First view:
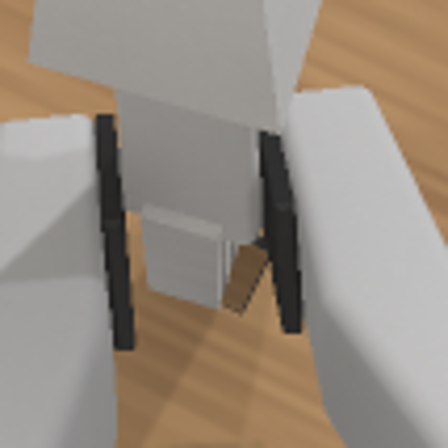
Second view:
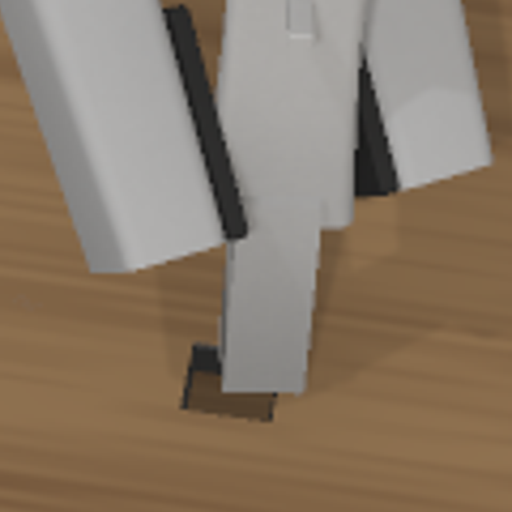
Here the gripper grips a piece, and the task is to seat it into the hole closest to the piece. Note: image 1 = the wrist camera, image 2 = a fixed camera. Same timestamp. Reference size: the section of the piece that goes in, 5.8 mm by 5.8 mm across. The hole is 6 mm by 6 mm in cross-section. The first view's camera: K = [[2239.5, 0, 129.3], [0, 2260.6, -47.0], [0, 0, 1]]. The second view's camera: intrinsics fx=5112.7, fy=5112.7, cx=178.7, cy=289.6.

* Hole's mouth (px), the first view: x=223, y=261
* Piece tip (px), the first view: x=194, y=265
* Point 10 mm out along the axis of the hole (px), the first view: x=223, y=223
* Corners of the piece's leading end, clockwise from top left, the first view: x=170, y=221, x=239, y=242, x=218, y=310, x=148, y=289
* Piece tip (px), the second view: x=261, y=364
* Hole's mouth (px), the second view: x=232, y=382
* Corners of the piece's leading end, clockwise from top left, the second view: x=219, y=333, x=300, y=334, x=303, y=395, x=221, y=394
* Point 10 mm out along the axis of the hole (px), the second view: x=240, y=286
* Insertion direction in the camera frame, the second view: [-0.05, 0.68, 0.74]
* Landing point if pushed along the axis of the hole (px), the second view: x=260, y=369
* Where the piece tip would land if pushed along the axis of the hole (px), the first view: x=194, y=267
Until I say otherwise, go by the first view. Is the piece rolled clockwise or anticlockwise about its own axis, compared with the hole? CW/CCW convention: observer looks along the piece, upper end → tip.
Anticlockwise
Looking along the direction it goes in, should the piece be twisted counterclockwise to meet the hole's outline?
No.
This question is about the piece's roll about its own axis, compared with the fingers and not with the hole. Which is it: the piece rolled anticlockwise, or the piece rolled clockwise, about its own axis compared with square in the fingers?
Clockwise
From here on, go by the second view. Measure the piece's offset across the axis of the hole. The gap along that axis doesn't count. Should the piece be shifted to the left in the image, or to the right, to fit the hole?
It should be shifted to the left.
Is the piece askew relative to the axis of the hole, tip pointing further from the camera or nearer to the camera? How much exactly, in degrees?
0°
